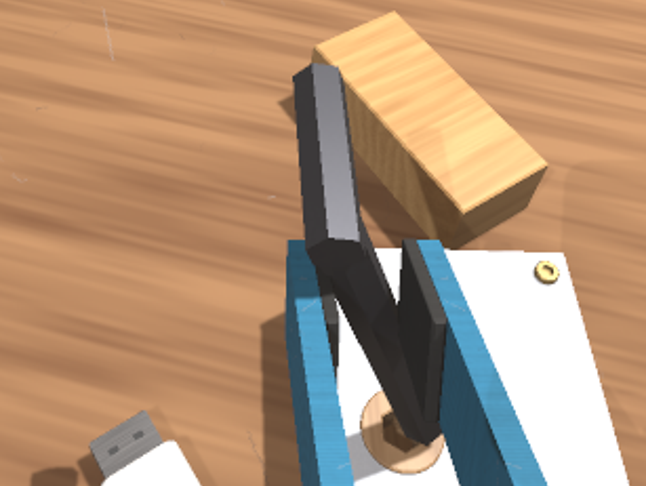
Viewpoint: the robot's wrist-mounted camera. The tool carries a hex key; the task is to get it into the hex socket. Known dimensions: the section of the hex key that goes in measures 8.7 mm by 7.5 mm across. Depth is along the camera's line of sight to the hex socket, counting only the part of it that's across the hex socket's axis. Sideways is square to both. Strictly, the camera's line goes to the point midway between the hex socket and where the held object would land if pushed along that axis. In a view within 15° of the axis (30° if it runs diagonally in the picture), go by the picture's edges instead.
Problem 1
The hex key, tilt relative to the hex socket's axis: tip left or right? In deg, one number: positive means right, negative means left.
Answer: 17

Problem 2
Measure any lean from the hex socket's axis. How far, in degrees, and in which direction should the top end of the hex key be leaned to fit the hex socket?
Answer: 17° to the right

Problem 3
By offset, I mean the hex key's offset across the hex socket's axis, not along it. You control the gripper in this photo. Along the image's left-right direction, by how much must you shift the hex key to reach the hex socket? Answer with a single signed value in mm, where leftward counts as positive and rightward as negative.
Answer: +3.1 mm

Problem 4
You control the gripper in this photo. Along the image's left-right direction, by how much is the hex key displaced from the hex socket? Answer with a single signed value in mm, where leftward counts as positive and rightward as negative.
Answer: -3.1 mm

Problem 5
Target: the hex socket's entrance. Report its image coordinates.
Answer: x=403, y=428

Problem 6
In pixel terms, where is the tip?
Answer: x=423, y=424

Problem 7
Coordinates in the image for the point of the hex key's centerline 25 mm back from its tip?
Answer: x=400, y=373

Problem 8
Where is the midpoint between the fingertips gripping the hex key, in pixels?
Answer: x=360, y=284

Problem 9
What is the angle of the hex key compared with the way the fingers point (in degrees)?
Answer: 63 degrees

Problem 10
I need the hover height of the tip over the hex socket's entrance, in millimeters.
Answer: 2.4 mm

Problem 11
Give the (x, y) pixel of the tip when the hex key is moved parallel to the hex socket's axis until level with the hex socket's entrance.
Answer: x=421, y=428

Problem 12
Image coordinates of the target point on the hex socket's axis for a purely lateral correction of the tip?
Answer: x=405, y=423
